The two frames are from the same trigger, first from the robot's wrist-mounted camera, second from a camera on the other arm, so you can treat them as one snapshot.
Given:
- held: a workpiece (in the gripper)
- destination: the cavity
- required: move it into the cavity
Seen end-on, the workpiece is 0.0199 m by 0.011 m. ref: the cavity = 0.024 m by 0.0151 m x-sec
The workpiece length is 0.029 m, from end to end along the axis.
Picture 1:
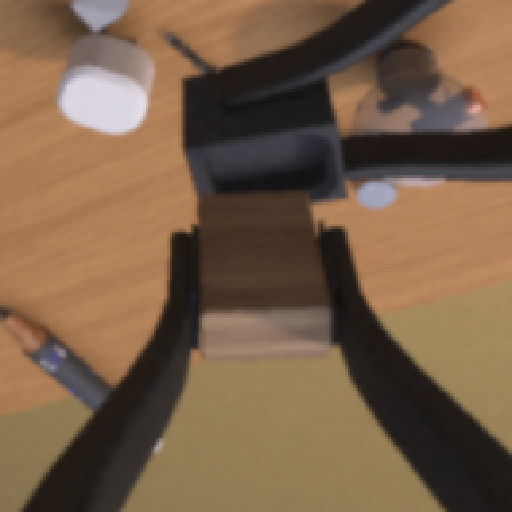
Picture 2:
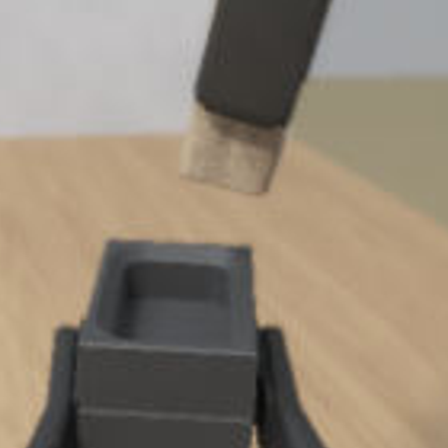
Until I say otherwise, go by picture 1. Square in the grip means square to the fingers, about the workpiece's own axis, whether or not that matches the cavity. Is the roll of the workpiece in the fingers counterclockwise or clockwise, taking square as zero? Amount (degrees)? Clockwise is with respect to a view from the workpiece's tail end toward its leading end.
0 deg
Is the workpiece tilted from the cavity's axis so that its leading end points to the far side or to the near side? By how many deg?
far side, 9 deg
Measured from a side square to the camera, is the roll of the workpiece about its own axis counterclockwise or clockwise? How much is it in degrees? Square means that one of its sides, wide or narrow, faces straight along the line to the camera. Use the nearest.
clockwise, 5 deg
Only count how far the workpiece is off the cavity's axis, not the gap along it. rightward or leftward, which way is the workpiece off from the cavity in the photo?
leftward
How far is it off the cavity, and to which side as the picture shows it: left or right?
3.7 mm to the left
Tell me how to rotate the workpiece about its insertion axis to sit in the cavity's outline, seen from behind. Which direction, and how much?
Counterclockwise, 10 degrees
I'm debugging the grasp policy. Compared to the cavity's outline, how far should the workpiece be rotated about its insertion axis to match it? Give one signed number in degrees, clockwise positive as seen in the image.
-10°
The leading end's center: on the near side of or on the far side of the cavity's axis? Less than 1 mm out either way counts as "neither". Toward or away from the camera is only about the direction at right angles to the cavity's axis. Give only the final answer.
near side
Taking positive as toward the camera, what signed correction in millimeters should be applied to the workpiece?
-6.9 mm
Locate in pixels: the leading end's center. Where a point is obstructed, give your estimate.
[252, 216]
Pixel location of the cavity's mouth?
[267, 175]
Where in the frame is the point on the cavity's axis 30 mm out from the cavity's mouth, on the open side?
[282, 294]
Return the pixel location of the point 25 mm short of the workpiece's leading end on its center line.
[264, 315]
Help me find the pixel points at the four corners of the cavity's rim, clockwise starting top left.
[201, 158], [322, 137], [330, 191], [216, 210]
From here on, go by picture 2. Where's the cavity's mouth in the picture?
[173, 288]
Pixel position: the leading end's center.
[233, 161]
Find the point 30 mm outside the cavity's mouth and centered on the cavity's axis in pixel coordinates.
[180, 71]
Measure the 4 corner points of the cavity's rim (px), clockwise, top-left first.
[126, 247], [230, 252], [230, 337], [107, 330]
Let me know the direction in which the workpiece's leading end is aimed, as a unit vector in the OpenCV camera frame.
[-0.16, 0.90, 0.40]
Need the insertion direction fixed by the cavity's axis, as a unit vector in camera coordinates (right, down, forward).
[-0.01, 0.93, 0.38]
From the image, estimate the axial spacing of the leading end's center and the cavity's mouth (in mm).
17.4 mm
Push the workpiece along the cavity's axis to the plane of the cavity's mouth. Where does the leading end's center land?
[227, 280]
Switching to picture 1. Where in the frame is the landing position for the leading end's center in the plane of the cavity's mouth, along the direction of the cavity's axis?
[246, 152]
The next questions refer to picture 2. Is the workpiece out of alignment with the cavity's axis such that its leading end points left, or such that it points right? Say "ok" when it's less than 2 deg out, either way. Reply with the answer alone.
left
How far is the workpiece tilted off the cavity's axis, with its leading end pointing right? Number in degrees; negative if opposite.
-9
